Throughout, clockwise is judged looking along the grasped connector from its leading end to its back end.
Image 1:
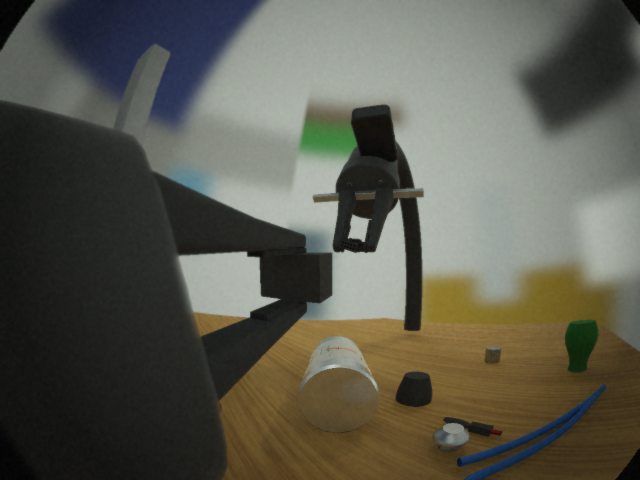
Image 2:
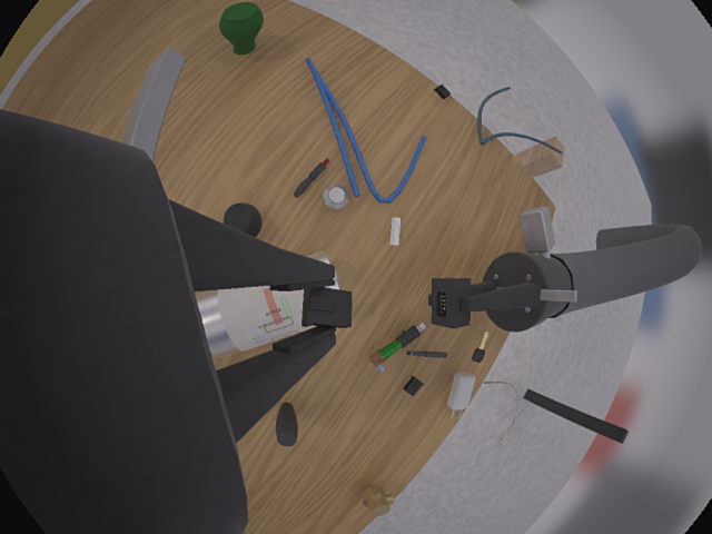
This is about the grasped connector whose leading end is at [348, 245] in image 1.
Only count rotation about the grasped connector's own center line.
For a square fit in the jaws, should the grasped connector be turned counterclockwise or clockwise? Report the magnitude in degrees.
Counterclockwise, 16 deg

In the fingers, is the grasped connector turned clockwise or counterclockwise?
Clockwise
